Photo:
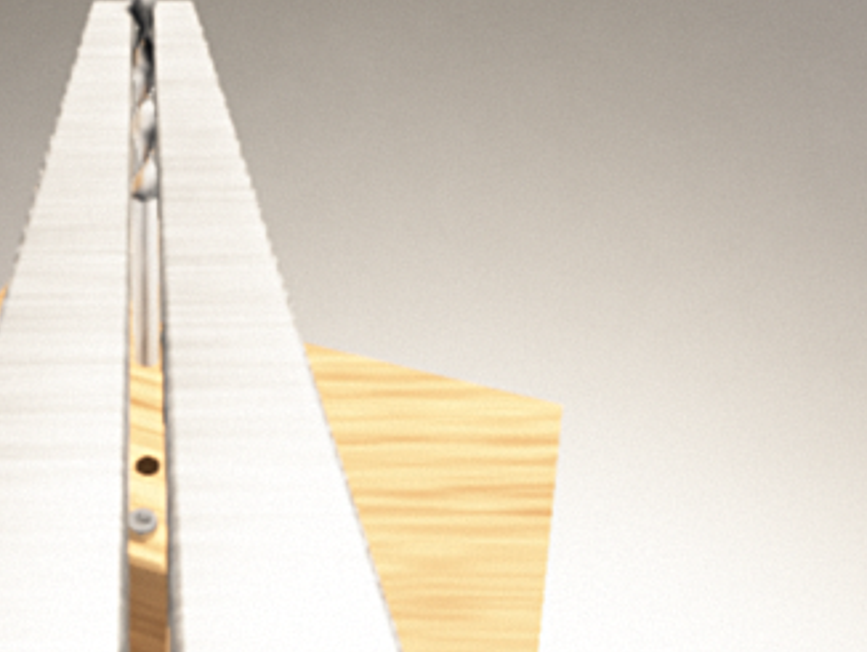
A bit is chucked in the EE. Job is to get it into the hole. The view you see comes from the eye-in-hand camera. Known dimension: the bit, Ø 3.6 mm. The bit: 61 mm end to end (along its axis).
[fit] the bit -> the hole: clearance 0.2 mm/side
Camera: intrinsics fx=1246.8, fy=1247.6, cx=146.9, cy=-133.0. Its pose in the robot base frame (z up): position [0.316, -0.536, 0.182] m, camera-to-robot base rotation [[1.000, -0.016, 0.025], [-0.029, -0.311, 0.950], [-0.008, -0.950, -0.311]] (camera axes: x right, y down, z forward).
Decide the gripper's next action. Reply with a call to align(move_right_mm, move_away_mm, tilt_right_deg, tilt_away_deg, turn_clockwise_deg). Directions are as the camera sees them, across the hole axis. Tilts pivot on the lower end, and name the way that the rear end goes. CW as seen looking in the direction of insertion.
align(0.0, -0.2, 0, 0, 0)

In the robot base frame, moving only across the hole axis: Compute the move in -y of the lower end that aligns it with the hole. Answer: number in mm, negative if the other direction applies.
0

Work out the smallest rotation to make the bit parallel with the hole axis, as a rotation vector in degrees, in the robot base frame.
[0, 0, 0]

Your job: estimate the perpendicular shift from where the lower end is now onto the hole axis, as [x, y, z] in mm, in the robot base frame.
[0.0, -0.2, 0.0]
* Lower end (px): (146, 360)
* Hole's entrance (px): (147, 465)
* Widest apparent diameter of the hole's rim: 27 px
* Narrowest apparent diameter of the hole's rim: 21 px
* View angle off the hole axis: 46°
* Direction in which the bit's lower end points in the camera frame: [0.01, 0.95, 0.31]
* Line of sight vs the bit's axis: 50°
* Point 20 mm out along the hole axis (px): (146, 353)
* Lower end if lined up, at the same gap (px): (146, 361)
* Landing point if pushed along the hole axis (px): (147, 464)
